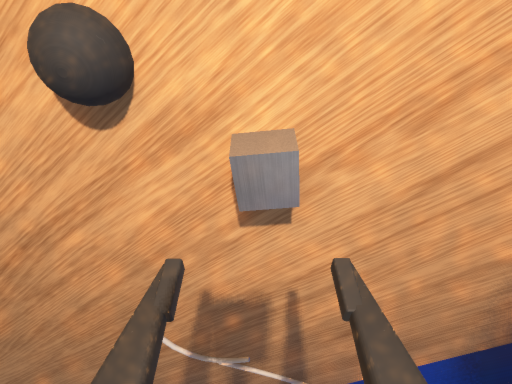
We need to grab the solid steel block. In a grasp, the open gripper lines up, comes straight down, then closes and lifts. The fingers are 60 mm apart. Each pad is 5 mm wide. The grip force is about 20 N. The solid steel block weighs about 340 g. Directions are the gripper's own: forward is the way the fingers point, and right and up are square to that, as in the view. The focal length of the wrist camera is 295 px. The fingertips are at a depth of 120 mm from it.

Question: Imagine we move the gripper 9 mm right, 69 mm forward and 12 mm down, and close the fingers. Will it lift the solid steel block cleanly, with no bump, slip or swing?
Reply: Yes.
